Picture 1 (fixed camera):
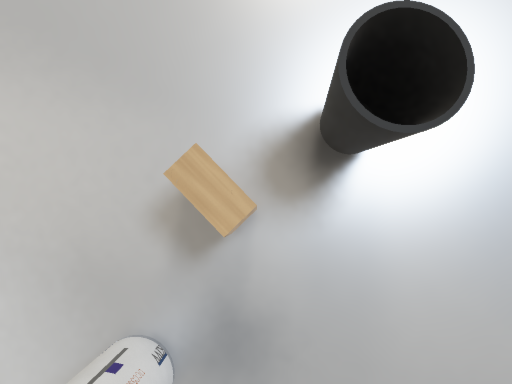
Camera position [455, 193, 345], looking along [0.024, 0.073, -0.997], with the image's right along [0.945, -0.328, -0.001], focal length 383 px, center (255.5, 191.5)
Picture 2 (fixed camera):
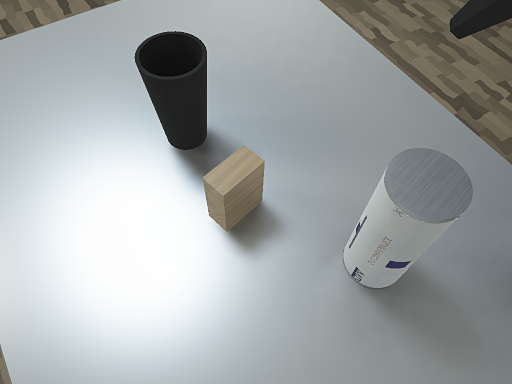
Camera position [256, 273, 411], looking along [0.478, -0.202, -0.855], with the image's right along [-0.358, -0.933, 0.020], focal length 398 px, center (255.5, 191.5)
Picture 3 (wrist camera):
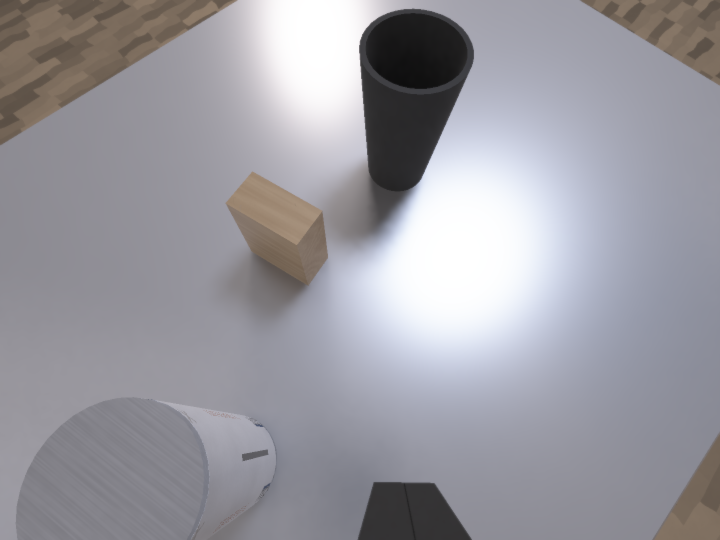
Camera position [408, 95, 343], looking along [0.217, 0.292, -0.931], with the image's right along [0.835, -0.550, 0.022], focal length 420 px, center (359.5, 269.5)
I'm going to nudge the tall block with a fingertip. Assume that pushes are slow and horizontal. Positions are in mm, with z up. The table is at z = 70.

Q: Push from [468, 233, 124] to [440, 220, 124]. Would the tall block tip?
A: Yes
